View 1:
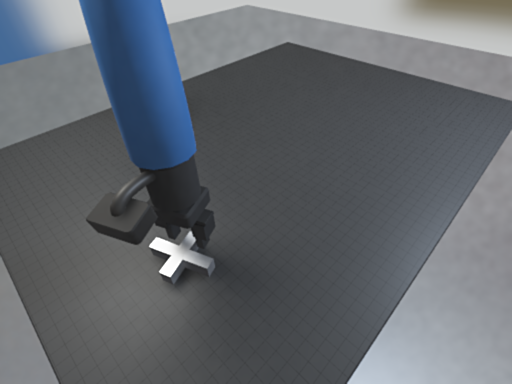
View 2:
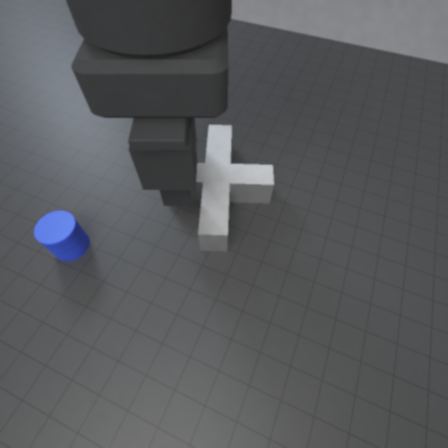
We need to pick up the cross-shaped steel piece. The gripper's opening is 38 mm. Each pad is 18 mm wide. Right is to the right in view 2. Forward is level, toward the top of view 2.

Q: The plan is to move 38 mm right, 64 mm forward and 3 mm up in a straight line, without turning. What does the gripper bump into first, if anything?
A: Nothing
